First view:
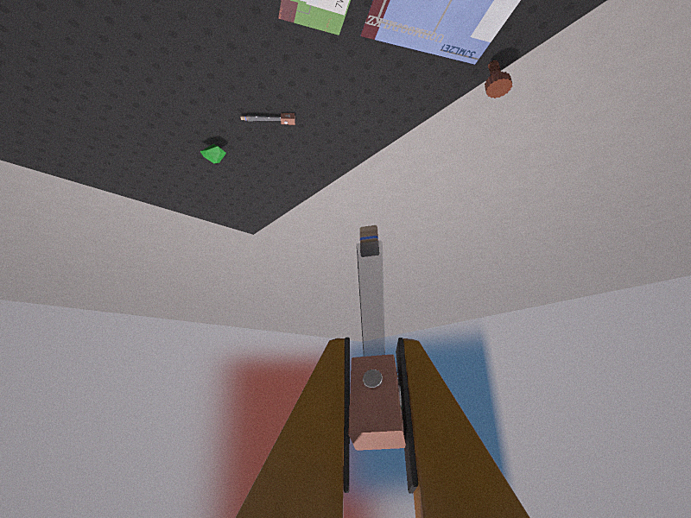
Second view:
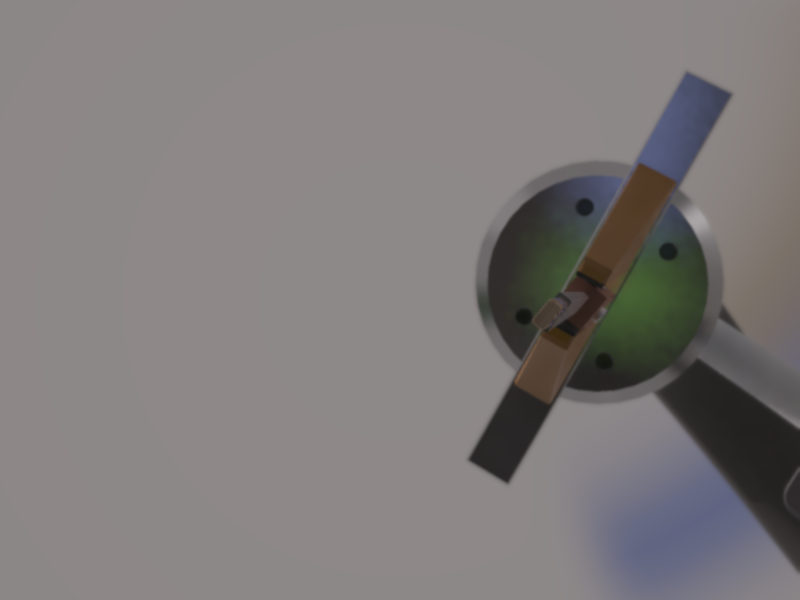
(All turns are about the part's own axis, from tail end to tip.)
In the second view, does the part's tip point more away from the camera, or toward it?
toward

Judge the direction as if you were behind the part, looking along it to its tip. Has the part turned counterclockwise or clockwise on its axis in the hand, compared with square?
counterclockwise

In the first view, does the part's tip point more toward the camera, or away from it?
away
